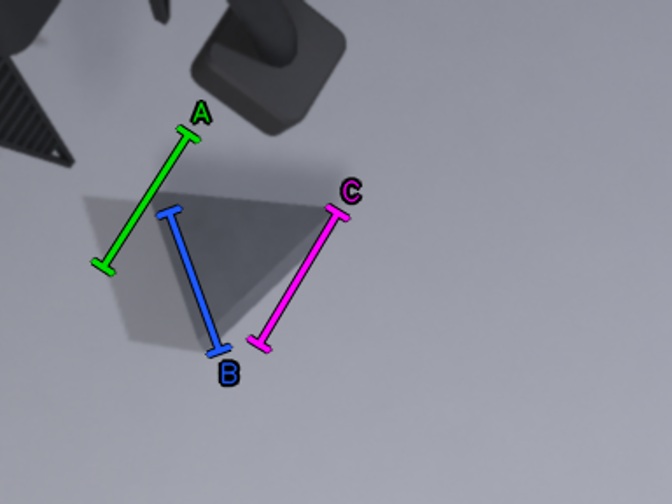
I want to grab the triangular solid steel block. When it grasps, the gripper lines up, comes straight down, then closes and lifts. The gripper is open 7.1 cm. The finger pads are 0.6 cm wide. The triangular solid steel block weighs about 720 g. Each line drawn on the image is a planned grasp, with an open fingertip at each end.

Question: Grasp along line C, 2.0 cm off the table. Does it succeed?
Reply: No.
